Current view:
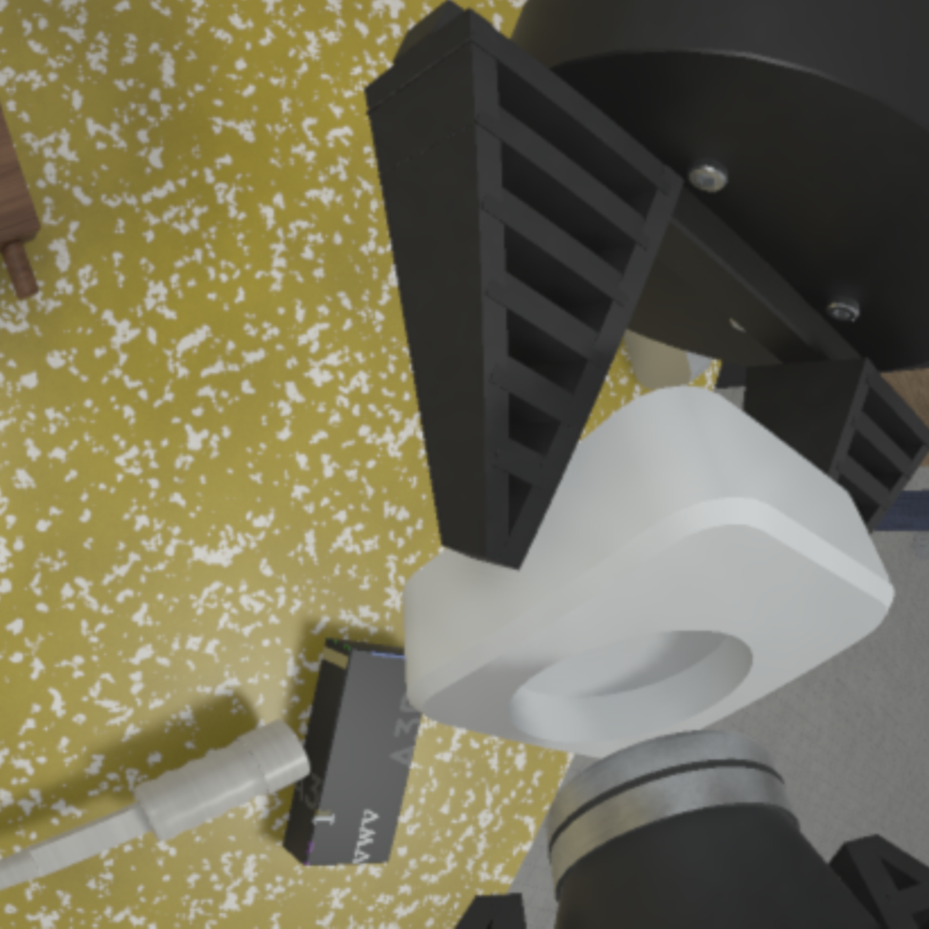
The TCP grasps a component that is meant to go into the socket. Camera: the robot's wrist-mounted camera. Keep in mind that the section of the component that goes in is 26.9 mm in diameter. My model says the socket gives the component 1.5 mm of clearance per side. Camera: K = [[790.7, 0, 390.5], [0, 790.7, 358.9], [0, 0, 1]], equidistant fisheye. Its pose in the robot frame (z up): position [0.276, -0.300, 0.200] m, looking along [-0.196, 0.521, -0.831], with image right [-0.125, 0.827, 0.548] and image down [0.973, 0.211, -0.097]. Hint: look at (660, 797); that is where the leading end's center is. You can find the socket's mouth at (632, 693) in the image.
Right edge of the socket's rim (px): (752, 660)
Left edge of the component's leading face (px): (551, 826)
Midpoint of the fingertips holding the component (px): (683, 890)
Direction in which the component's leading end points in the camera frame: [0.00, -0.43, 0.90]
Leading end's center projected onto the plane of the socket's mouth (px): (640, 699)
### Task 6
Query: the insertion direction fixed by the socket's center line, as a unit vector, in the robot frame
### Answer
[-0.78, 0.24, -0.58]
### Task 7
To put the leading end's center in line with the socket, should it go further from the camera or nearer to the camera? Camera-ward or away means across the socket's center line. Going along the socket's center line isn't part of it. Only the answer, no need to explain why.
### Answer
Nearer
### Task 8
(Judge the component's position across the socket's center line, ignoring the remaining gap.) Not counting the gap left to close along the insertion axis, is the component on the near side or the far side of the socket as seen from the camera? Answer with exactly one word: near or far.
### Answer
far
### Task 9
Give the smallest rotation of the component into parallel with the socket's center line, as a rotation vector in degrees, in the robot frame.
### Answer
[-3, 12, 9]
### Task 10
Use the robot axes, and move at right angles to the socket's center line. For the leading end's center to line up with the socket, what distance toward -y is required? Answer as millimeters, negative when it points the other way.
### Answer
+2.2
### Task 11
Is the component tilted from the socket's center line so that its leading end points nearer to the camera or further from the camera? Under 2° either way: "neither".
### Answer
Further
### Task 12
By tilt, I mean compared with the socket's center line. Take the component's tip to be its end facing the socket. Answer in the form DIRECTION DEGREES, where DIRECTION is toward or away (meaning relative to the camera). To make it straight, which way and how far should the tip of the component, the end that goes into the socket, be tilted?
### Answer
toward 15
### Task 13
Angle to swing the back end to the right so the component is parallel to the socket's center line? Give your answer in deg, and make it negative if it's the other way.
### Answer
-3
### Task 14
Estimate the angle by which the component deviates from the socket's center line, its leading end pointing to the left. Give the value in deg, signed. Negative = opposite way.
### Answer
+3
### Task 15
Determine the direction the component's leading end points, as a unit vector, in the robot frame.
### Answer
[-0.60, 0.38, -0.71]
